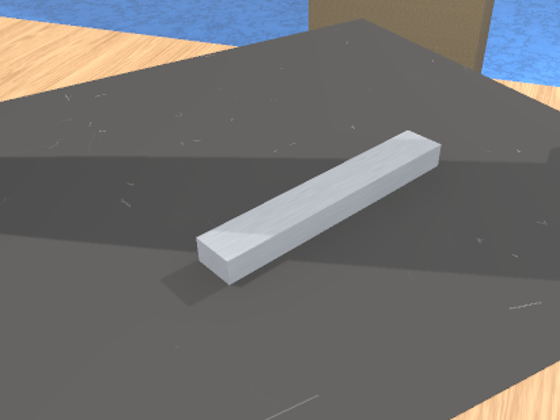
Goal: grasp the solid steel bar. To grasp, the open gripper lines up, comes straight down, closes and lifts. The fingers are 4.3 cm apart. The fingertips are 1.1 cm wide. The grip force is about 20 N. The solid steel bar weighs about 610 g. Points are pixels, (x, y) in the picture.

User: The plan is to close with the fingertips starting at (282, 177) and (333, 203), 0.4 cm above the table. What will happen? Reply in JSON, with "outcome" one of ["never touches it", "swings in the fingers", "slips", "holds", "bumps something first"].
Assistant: {"outcome": "bumps something first"}
